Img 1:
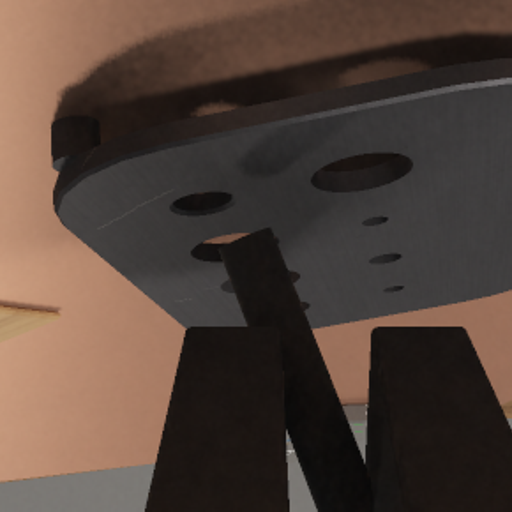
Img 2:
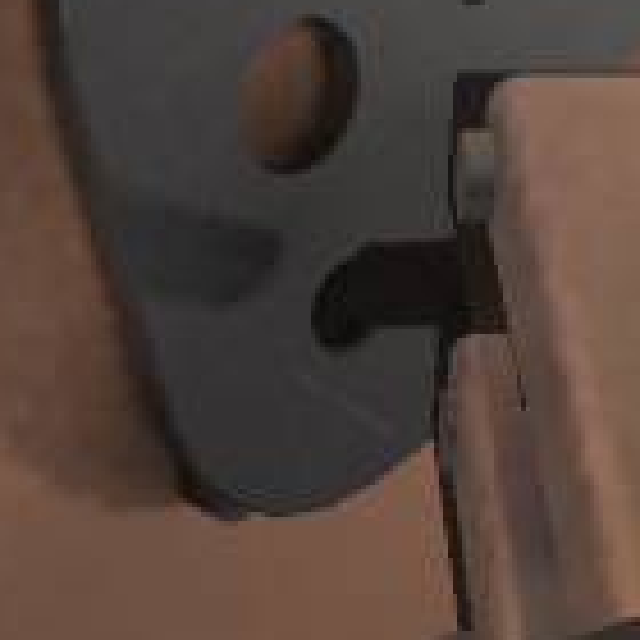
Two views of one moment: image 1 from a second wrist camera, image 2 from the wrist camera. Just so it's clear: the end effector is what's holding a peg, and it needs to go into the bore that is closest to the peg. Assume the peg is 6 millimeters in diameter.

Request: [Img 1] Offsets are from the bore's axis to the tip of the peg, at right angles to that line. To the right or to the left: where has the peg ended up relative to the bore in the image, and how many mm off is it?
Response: To the right, 4 mm
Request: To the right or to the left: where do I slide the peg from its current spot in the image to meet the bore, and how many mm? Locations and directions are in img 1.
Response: To the left, 4 mm
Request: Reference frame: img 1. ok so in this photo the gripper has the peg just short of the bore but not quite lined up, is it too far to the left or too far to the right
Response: too far to the right
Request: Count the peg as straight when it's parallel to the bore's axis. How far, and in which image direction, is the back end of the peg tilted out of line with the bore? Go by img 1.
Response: 14° to the right
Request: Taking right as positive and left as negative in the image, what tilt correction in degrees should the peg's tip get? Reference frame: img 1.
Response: 14°
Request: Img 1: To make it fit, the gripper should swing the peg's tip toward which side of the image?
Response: Right
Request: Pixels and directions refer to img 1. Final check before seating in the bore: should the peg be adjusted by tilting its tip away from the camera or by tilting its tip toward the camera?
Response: It should be adjusted by tilting its tip 13° away from the camera.
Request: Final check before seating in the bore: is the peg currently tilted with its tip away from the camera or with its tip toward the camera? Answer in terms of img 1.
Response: It is tilted with its tip 13° toward the camera.
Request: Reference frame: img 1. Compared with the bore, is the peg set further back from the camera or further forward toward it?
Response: Further forward
